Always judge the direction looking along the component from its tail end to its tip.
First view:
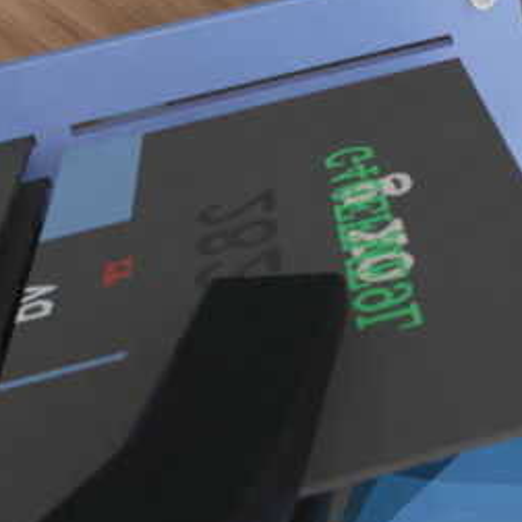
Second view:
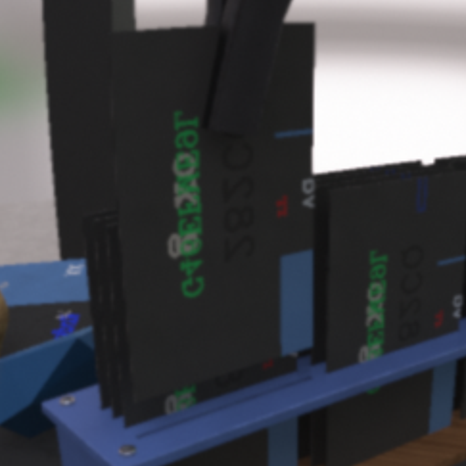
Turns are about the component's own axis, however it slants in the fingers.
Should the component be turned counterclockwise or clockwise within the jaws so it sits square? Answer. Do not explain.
Clockwise
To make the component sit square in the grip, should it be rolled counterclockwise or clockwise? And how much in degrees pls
Clockwise, 6°
